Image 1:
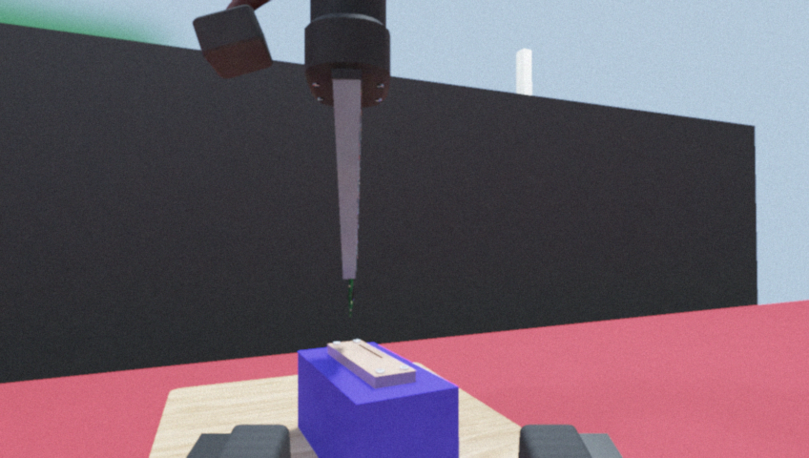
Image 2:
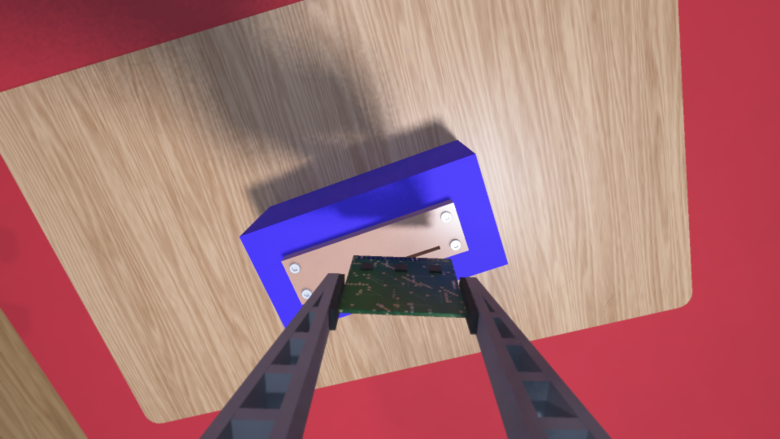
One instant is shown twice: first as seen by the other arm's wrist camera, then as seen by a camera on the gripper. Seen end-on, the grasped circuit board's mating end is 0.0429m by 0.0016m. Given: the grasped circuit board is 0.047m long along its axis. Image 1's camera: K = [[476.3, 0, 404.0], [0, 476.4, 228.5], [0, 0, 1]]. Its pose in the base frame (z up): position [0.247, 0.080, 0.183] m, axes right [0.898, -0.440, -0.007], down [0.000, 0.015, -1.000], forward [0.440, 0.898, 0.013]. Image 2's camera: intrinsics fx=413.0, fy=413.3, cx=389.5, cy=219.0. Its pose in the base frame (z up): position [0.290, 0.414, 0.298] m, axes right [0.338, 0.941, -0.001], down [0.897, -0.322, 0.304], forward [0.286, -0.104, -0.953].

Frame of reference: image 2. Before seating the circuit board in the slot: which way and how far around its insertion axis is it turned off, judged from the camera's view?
clockwise 21°
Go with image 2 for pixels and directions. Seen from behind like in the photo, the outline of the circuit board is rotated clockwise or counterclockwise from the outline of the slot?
clockwise
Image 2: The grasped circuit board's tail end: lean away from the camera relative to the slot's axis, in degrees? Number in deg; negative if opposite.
0
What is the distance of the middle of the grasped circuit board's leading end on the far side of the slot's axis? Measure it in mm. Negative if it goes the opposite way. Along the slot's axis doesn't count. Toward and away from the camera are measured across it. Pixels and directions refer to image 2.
-13
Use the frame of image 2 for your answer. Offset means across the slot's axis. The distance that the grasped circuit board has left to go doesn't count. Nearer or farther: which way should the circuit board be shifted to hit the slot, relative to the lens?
Farther
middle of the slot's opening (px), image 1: (370, 350)
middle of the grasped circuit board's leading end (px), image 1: (351, 311)
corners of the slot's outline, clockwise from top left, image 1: (357, 344), (360, 344), (383, 357), (381, 358)
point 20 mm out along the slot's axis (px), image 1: (369, 322)
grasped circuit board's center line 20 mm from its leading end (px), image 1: (350, 282)
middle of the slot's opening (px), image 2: (399, 260)
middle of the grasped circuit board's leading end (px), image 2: (402, 258)
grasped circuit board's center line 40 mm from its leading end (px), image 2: (402, 303)
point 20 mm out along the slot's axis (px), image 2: (400, 277)
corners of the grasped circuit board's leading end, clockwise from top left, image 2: (354, 255), (450, 258), (450, 261), (354, 258)
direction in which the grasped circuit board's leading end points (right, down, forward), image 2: [0.03, -0.30, 0.95]
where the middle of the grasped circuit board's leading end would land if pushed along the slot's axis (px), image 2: (400, 236)
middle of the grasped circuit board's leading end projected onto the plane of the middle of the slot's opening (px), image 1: (351, 351)
